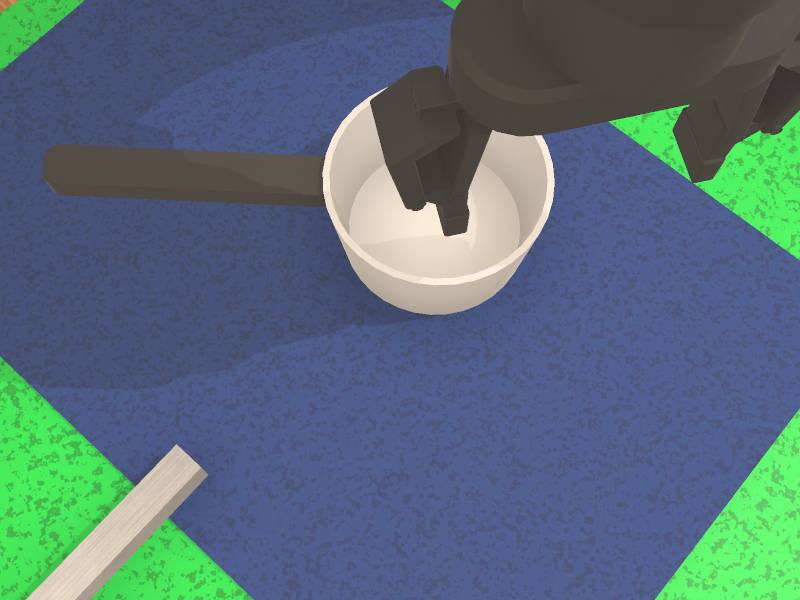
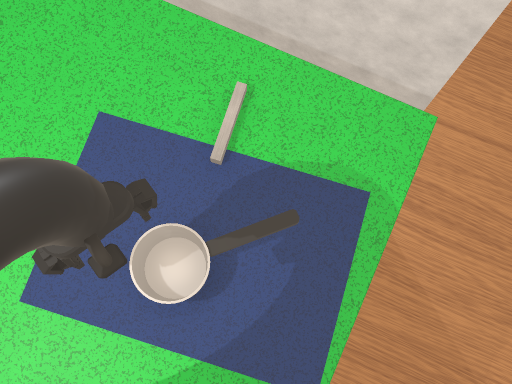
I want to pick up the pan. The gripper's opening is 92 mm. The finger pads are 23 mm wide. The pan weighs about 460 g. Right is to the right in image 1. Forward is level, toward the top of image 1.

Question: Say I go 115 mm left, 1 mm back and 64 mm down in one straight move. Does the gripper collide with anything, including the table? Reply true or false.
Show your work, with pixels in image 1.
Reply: Path of the gripper's tip: (571, 179) to (297, 245)
Height above the table: 153 mm to 89 mm
Nothing is in the way.
Answer: false
